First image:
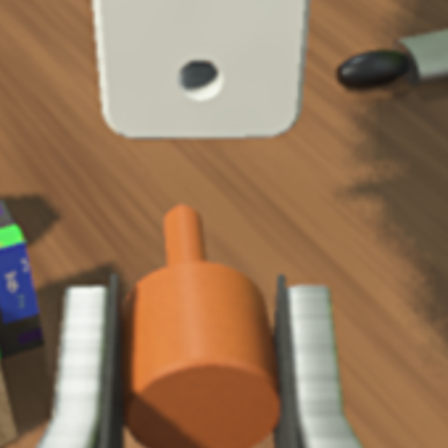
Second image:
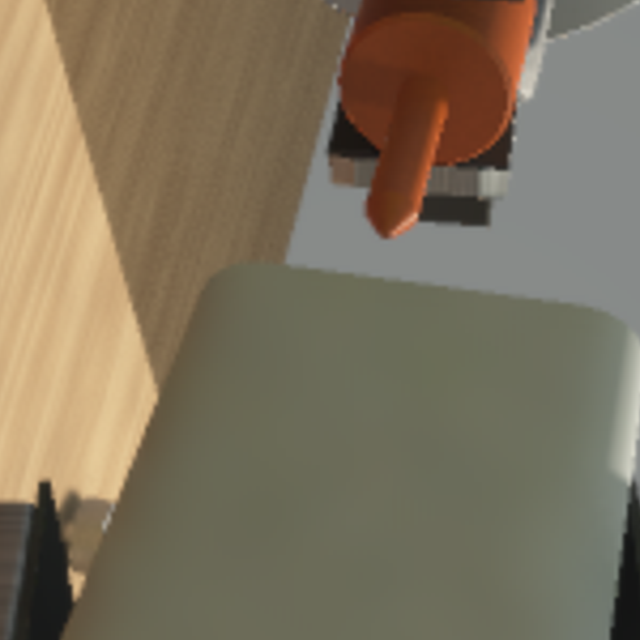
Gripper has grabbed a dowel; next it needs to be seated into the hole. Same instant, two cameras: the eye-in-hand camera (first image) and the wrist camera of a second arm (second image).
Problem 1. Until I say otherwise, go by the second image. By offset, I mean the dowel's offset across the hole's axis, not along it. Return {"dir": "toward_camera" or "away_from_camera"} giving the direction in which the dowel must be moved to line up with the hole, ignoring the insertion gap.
{"dir": "toward_camera"}
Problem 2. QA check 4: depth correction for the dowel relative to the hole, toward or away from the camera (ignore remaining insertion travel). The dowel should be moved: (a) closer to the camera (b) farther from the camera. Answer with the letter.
a
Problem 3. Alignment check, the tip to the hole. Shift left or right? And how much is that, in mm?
Right, 1.4 mm
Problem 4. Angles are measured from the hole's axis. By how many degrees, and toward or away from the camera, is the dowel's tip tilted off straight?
3.5 degrees, away from the camera.
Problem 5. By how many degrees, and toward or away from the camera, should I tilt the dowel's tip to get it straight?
3.5 degrees, toward the camera.
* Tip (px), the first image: (181, 207)
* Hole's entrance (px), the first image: (199, 79)
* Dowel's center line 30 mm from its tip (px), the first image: (201, 388)
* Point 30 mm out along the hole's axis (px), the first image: (204, 215)
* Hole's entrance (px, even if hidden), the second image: (346, 423)
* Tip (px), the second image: (384, 234)
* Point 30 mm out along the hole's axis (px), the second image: (417, 181)
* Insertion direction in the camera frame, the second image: [-0.21, 0.77, -0.61]
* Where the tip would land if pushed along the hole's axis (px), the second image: (319, 446)
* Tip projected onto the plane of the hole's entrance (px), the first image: (180, 92)
